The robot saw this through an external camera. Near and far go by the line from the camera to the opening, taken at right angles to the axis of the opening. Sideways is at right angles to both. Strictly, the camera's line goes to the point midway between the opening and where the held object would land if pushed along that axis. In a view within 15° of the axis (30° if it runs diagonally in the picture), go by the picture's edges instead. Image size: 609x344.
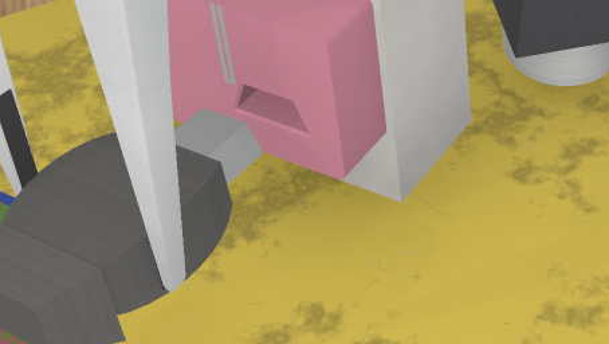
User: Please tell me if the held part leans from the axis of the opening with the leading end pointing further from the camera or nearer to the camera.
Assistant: nearer

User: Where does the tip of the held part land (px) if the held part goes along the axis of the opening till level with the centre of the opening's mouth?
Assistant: [259, 98]

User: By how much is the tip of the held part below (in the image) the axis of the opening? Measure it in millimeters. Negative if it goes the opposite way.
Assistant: -3.8

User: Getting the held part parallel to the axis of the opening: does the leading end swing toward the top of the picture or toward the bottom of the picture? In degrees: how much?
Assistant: 3° up

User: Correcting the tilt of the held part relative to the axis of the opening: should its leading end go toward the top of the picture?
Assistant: yes

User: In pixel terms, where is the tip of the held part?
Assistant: [228, 127]

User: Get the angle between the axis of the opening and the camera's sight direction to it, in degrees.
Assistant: 55

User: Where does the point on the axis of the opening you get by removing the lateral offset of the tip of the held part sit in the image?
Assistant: [238, 137]

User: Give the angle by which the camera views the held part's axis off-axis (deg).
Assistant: 60

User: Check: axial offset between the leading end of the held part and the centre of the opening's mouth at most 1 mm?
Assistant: no

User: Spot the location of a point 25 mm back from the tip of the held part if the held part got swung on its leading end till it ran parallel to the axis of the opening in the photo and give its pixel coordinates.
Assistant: [167, 184]

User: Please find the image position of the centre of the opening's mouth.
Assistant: [269, 108]

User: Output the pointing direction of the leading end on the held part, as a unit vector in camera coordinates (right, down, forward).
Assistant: [0.52, -0.49, 0.70]

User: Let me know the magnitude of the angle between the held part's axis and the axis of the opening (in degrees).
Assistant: 4
